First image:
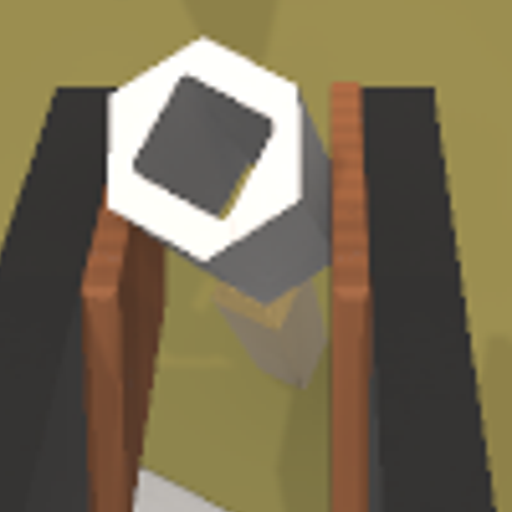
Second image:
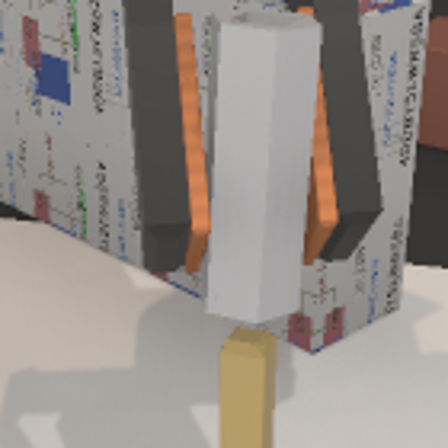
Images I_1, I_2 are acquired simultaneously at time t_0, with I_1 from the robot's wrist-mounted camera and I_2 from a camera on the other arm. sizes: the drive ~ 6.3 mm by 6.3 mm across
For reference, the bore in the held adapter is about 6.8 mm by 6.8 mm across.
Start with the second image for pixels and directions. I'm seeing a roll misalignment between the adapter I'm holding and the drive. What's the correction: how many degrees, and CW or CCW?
3° CCW

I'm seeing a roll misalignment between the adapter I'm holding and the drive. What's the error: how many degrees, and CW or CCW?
3° CW

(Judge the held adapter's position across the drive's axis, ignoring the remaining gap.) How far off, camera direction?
4 mm too close to the camera.

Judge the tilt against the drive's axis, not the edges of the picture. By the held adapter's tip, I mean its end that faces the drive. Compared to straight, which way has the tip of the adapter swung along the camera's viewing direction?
Toward the camera

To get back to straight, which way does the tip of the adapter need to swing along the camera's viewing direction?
Away from the camera

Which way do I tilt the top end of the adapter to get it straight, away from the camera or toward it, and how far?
Toward the camera, 4 degrees

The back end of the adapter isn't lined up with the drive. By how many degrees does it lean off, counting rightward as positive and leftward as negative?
+2°

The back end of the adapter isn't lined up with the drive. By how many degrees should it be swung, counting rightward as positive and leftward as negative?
-2°

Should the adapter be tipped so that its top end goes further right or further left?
left
